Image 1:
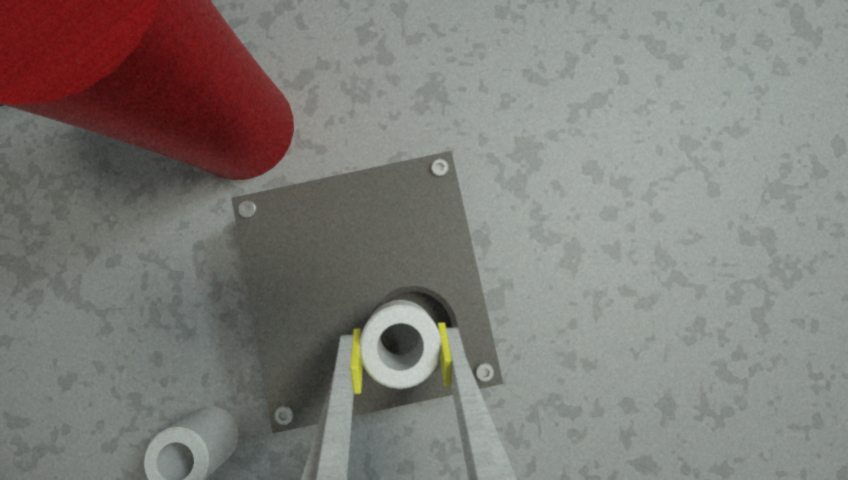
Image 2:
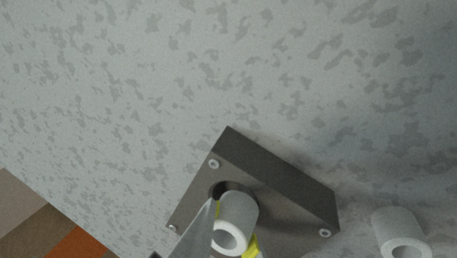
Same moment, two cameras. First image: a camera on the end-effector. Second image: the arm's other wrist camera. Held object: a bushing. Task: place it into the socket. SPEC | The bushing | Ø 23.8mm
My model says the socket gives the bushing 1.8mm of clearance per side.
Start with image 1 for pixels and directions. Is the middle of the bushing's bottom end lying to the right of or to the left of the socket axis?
Left
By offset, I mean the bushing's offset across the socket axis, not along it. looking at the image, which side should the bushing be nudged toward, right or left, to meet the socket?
right
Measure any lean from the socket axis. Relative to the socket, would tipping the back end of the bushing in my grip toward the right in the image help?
No
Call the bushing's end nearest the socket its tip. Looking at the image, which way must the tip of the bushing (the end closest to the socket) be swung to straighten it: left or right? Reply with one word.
right
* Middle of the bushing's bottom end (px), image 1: [400, 334]
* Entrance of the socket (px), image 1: [412, 331]
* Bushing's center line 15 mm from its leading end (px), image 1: [400, 342]
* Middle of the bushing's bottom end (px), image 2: [239, 207]
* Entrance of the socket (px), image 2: [233, 201]
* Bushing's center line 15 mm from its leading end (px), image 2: [229, 227]
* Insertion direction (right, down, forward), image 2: [0.28, -0.45, 0.85]
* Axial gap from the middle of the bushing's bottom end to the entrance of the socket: 1 mm
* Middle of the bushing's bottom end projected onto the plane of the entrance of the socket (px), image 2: [239, 205]
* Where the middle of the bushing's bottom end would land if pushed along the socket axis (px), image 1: [400, 334]
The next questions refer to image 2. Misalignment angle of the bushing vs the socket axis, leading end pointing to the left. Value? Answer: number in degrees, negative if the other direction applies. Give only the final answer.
-5
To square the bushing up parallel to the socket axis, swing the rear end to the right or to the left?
Right
